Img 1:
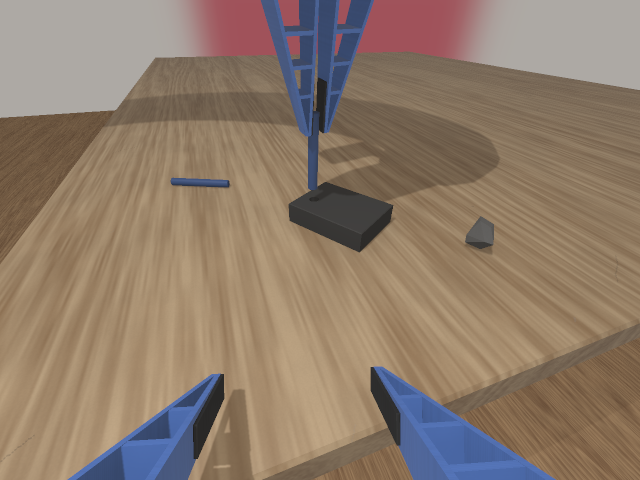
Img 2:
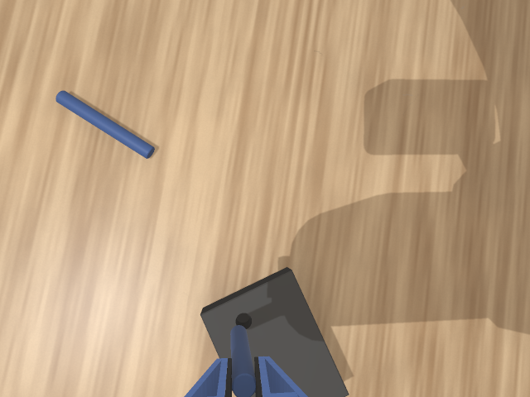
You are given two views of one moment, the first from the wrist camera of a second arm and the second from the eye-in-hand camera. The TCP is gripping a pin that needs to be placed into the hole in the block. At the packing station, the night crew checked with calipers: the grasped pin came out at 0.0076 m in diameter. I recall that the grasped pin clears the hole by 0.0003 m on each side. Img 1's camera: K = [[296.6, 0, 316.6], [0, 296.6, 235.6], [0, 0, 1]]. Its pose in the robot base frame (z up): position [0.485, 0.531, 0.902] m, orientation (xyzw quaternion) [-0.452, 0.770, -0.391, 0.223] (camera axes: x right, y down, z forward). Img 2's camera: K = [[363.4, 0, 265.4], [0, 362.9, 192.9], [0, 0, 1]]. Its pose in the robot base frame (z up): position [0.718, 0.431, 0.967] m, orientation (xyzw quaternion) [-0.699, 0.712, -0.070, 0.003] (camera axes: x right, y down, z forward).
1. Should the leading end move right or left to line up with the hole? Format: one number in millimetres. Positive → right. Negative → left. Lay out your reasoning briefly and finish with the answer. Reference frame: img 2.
Leading end at (238, 333), hole at (243, 321)
Gap along the axis ≈ 11.9 mm
Pushed straight in, it lands at (238, 326)
Its miss has a component of 5.6 px left
Scale that way ≈ 2.02 px/mm
Offset = 5.6 / 2.02 = 2.8 mm
Answer: 2.8

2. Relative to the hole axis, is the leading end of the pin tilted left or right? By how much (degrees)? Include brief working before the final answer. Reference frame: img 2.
Leading end at (238, 333)
50 mm back along its center line: (243, 376)
If it were straight, that would be at (241, 375)
The difference has a component of 1.9 px right
At about 3.06 px/mm, that's 1.9 / 3.06 = 0.6 mm
Its back end leans asin(0.6 / 50) = 1° that way, so its leading end points left
Answer: left, 1 degree

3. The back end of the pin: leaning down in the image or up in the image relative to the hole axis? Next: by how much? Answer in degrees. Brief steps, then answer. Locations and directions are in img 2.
Leading end at (238, 333)
50 mm back along its center line: (243, 376)
If it were straight, that would be at (241, 375)
The difference has a component of 1.0 px down in the image
At about 3.19 px/mm, that's 1.0 / 3.19 = 0.3 mm
Its back end leans asin(0.3 / 50) = 0° that way
Answer: 0 degrees

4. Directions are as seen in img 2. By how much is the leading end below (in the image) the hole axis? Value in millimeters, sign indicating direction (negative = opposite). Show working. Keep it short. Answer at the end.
Leading end at (238, 333), hole at (243, 321)
Gap along the axis ≈ 11.9 mm
Pushed straight in, it lands at (238, 326)
Its miss has a component of 5.2 px down in the image
Scale that way ≈ 2.07 px/mm
Offset = 5.2 / 2.07 = 2.5 mm
Answer: 2.5
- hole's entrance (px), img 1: (314, 199)
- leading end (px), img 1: (312, 188)
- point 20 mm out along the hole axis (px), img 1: (314, 177)
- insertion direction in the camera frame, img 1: [-0.01, 0.80, 0.60]
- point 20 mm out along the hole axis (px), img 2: (245, 332)
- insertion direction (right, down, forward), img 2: [-0.09, 0.10, 0.99]
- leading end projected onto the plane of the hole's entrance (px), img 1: (312, 201)

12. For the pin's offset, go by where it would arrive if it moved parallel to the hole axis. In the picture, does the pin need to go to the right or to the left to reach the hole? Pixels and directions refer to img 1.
It needs to go to the right.

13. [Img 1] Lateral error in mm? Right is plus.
-1.3 mm
